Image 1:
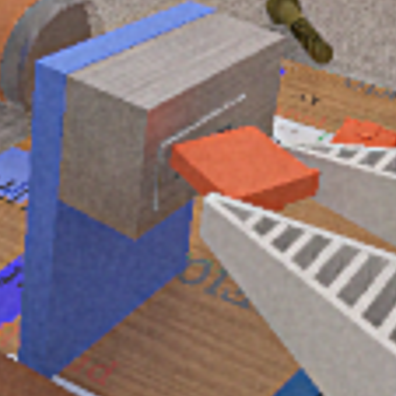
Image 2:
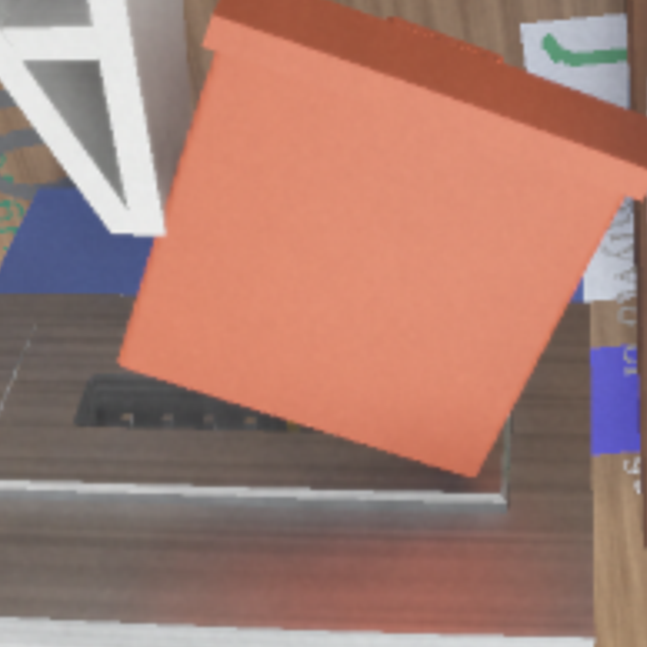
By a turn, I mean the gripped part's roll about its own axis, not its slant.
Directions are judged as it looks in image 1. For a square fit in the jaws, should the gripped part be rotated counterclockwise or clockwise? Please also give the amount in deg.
0 degrees
